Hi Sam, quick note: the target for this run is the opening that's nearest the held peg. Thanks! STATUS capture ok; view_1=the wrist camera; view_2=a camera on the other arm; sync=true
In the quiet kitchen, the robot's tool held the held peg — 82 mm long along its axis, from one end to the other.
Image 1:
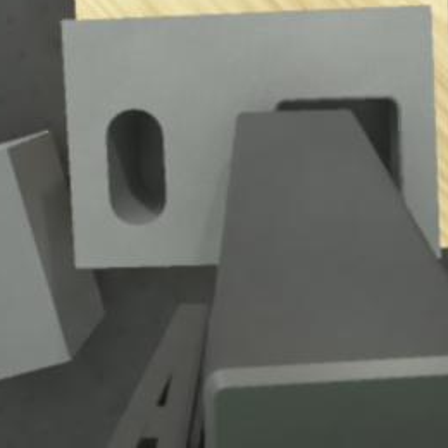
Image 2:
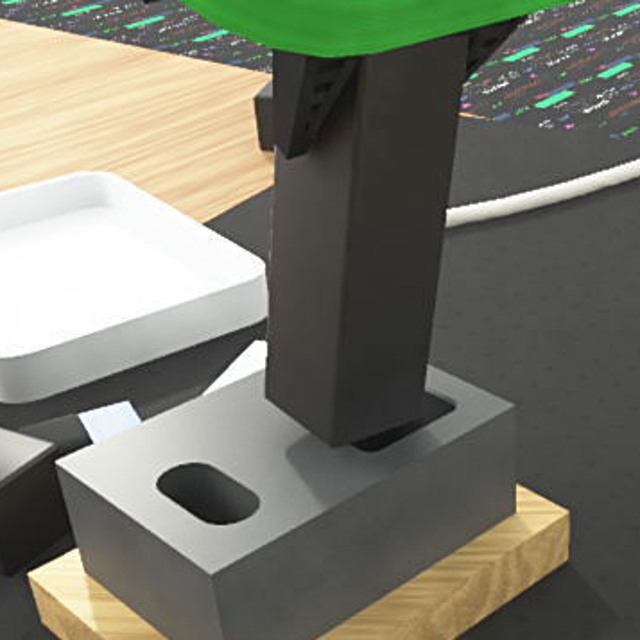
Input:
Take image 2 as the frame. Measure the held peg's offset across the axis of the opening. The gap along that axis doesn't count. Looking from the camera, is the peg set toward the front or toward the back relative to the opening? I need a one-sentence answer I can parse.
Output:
It is set toward the front.
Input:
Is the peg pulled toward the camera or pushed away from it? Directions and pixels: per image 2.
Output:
pulled
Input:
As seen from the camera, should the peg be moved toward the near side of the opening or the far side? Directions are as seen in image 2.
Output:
far
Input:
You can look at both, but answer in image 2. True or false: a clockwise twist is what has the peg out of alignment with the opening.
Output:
True
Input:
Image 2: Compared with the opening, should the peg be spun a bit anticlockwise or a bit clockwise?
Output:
anticlockwise
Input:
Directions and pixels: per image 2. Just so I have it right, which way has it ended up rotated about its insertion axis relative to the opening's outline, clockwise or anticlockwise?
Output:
Clockwise
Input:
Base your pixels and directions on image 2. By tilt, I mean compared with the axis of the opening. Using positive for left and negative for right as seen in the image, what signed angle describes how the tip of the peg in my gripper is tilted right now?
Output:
9.1°
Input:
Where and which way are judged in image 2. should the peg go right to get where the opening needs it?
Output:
yes
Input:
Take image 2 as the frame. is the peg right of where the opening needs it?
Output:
no
